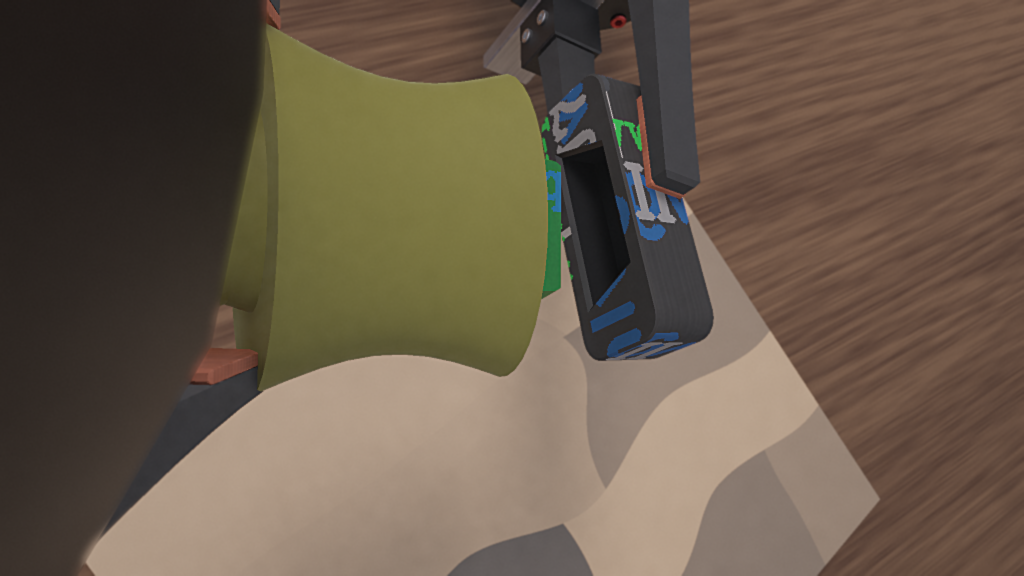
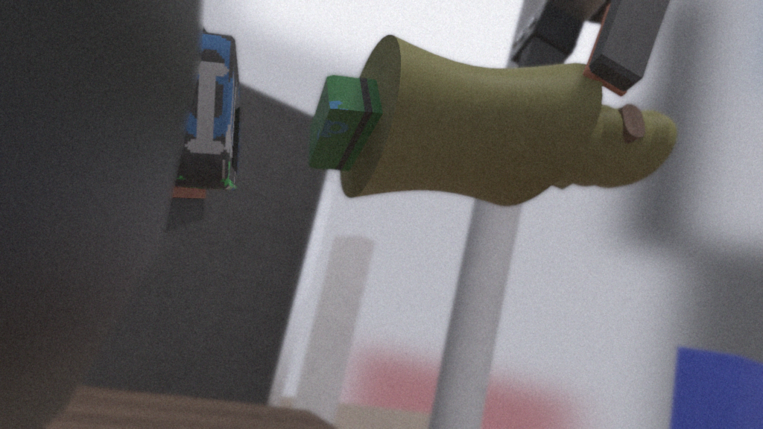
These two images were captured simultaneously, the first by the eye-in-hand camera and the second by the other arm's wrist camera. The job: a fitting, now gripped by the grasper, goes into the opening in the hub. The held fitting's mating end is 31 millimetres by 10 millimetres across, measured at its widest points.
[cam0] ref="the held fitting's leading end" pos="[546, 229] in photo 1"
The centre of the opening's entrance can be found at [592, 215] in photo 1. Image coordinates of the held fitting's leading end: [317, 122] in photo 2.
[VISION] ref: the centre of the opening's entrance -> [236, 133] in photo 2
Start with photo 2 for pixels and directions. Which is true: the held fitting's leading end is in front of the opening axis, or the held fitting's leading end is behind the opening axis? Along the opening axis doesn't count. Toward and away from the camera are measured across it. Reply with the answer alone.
behind
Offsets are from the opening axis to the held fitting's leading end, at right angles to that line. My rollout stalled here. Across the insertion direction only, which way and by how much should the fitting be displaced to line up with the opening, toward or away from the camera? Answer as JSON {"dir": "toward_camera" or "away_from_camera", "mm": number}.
{"dir": "toward_camera", "mm": 7.6}
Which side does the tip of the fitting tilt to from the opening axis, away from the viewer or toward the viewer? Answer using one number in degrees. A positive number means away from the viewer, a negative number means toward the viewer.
-1.5
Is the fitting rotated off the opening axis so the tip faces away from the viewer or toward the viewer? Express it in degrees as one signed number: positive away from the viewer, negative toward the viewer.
-1.5
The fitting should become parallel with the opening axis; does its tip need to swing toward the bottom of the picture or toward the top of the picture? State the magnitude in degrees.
down, 0.1°
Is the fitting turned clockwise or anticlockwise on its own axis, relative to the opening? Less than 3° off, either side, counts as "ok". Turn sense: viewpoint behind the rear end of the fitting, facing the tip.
clockwise
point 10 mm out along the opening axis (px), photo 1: [555, 211]
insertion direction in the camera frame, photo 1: [0.84, 0.03, 0.55]
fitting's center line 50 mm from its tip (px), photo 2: [512, 140]
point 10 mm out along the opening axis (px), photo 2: [286, 137]
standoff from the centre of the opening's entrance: 17.3 mm
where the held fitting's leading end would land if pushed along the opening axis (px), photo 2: [238, 114]
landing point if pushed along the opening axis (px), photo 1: [613, 235]
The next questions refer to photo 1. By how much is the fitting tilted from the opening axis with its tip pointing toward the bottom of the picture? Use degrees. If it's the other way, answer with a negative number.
-1.2
